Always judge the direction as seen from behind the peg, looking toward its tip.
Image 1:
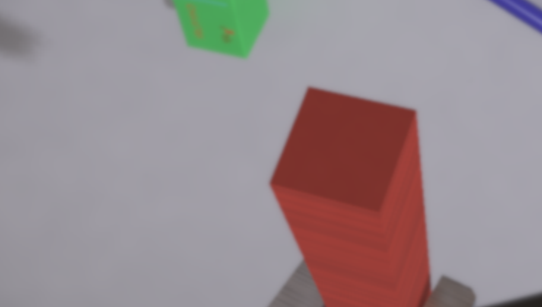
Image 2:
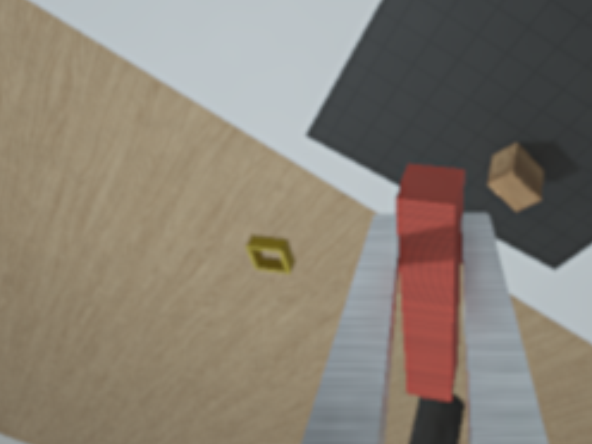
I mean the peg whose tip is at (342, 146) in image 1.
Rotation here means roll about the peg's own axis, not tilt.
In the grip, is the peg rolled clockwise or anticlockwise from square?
clockwise
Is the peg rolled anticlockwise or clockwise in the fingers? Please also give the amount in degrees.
10° clockwise
